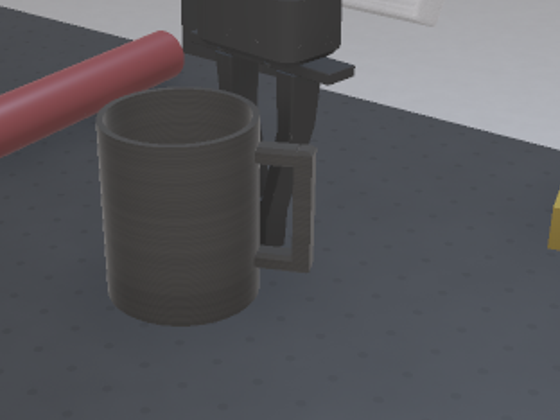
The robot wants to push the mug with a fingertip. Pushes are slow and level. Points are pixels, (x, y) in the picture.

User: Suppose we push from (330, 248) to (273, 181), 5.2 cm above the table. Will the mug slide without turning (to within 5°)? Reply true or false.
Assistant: false
